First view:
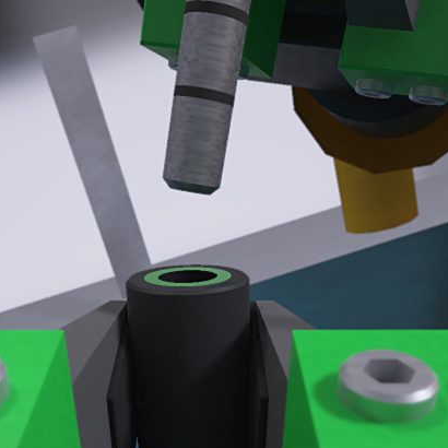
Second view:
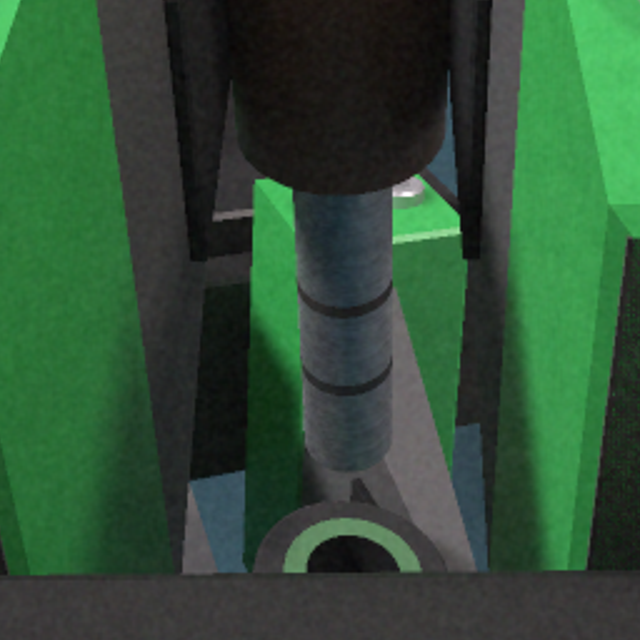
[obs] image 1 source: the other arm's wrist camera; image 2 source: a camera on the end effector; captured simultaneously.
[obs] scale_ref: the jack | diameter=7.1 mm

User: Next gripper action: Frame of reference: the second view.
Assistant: Tilt the grasped plug's back end 8° right and 9° to the far side, pivoting on its leading end. Shift the grasped plug 2 mm right and 2 mm to the near side. Then slide it straight in.
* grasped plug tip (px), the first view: (189, 191)
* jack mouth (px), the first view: (187, 276)
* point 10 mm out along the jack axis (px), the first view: (184, 188)
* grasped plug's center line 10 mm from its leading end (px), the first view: (204, 91)
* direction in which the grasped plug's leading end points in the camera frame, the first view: [-0.16, 0.93, 0.32]
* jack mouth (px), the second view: (353, 573)
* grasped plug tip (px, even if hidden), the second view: (348, 444)
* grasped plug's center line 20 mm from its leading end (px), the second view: (344, 244)
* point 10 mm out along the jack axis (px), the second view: (373, 473)
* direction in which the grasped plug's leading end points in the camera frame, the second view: [0.01, 0.83, 0.56]
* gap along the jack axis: 10 mm
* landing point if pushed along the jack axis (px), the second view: (330, 542)
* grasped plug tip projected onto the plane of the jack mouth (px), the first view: (193, 282)
